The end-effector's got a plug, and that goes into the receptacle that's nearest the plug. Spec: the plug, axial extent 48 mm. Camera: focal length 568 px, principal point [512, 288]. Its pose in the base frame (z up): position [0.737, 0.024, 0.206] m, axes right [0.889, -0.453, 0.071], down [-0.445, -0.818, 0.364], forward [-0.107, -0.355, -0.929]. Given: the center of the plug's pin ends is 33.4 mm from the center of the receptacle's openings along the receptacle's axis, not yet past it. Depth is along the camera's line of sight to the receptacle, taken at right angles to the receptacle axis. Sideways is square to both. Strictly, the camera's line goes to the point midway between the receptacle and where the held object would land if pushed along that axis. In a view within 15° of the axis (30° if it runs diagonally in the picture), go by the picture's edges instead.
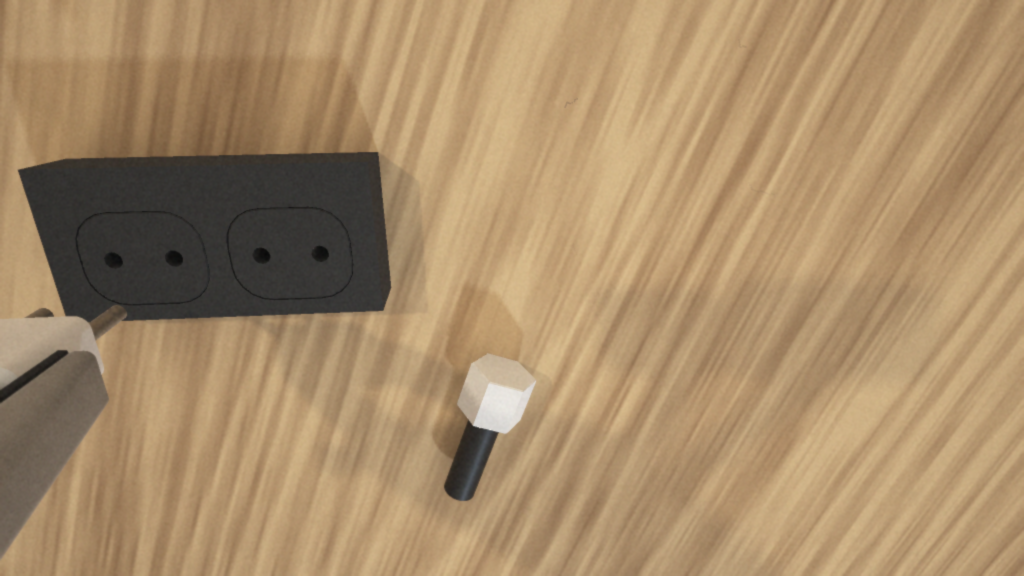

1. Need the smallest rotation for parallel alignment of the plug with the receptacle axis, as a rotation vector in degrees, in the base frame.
[-1, 0, 0]
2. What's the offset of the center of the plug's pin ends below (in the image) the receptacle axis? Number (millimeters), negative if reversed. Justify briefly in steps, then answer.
Tip at [83, 313], receptacle at [143, 259]
Gap along the axis ≈ 33.4 mm
Pushed straight in, it lands at [147, 271]
Its miss has a component of 12.4 px toward the bottom of the picture
Scale that way ≈ 3.32 px/mm
Offset = 12.4 / 3.32 = 3.7 mm
Answer: 3.7
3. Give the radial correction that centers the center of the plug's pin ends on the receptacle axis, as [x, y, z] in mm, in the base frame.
[1.8, 3.8, 0.0]
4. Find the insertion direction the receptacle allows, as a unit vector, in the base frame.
[0.00, 0.00, -1.00]
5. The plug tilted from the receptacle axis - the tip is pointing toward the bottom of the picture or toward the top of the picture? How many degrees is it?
1° up
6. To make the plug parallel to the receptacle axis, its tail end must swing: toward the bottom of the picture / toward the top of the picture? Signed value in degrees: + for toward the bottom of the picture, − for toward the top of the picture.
-1
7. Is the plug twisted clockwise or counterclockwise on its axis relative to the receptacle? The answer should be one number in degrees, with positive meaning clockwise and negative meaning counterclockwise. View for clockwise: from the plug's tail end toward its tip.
0
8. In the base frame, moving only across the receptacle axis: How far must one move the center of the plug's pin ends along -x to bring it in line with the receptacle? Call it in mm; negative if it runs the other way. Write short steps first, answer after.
Move toward the bottom of the picture ≈ -3.7 mm, along [0.05, -1.00, 0.00]
Move to the far side ≈ -2.0 mm, along [-1.00, -0.05, 0.00]
x: -3.7 × 0.05 + -2.0 × -1.0 = 1.8 mm
Answer: -1.8
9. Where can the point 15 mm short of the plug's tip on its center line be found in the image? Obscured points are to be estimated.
[45, 338]
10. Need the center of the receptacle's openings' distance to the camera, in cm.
22.0 cm
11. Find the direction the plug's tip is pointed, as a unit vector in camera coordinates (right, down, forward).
[-0.08, -0.38, 0.92]
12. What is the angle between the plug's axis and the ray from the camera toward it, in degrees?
40
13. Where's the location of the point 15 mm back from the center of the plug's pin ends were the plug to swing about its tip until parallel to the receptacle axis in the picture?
[45, 337]
